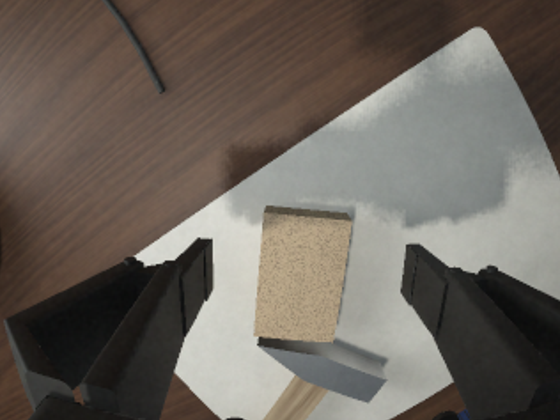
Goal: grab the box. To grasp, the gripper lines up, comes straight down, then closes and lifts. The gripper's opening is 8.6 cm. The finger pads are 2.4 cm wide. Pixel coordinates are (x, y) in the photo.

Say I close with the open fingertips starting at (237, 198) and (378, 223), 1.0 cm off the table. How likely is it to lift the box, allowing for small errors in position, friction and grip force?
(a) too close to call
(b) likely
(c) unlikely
b
